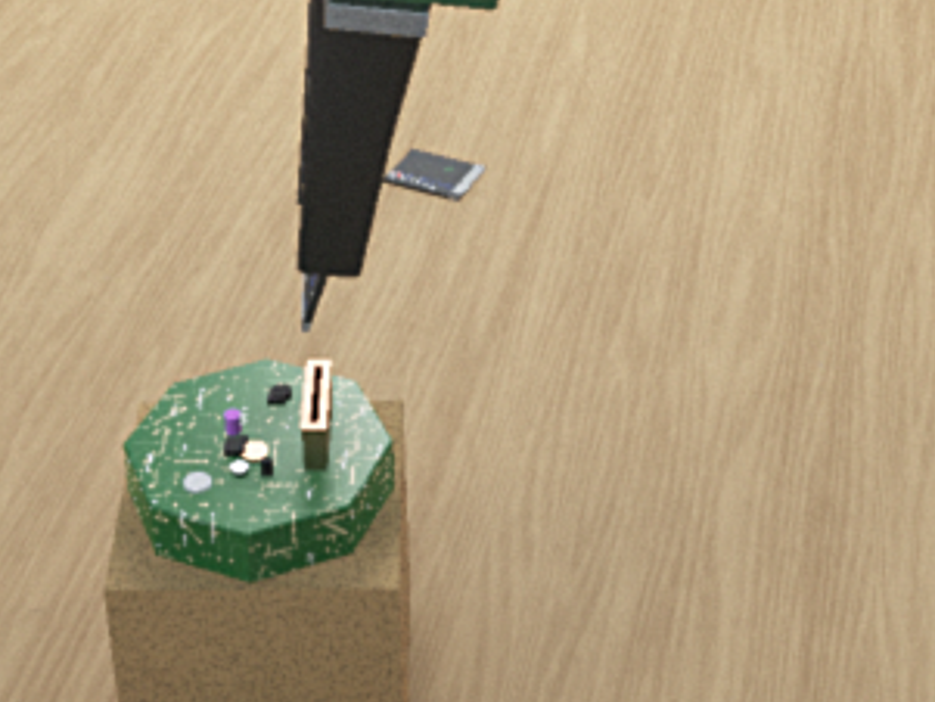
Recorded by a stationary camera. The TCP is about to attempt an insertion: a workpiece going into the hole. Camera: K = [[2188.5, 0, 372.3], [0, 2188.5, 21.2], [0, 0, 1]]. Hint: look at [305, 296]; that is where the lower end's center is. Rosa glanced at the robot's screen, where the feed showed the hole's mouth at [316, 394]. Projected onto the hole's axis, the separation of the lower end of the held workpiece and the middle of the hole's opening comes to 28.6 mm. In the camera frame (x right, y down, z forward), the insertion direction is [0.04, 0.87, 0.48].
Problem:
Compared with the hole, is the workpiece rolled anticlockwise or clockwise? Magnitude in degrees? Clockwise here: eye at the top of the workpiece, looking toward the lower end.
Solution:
Anticlockwise, 3°
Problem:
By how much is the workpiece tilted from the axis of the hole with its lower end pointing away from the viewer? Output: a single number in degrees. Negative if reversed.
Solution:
14
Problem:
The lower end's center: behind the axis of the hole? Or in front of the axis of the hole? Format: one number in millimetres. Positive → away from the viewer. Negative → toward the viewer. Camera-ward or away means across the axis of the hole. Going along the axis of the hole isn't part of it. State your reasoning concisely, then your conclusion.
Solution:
Lower end at [305, 296], hole at [316, 394]
Gap along the axis ≈ 28.6 mm
Pushed straight in, it lands at [311, 385]
Its miss has a component of 9.0 px away from the viewer
Scale that way ≈ 2.41 px/mm
Offset = 9.0 / 2.41 = 3.7 mm
Answer: 3.7
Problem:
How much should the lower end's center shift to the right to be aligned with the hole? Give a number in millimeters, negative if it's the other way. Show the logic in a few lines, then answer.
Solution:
Lower end at [305, 296], hole at [316, 394]
Gap along the axis ≈ 28.6 mm
Pushed straight in, it lands at [311, 385]
Its miss has a component of 4.2 px to the left
Scale that way ≈ 3.84 px/mm
Offset = 4.2 / 3.84 = 1.1 mm
Answer: 1.1
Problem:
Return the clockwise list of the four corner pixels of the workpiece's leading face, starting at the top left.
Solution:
[302, 260], [310, 261], [308, 333], [300, 332]
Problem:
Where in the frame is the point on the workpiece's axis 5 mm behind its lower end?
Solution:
[310, 283]
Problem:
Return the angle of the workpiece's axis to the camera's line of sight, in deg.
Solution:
42°
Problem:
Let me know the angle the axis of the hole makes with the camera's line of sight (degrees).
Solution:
52°
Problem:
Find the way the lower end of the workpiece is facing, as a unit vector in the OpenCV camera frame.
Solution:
[-0.24, 0.72, 0.65]
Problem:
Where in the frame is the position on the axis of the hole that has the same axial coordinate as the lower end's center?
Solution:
[310, 304]
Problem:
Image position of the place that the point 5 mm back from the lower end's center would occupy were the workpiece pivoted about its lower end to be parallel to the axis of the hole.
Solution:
[304, 280]
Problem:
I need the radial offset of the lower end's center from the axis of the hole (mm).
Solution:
3.9 mm
